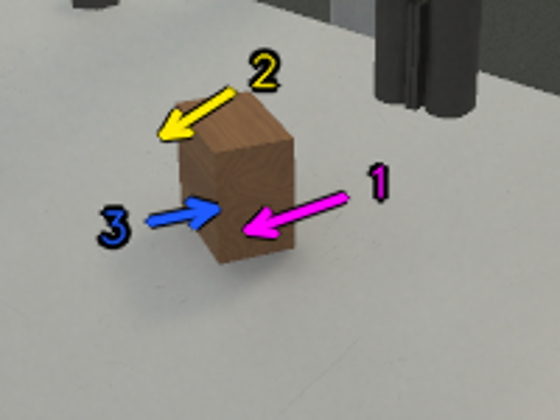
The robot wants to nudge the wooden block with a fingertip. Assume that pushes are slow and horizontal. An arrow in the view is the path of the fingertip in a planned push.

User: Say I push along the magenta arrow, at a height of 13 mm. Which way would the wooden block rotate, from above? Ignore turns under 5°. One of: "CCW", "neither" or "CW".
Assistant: CW
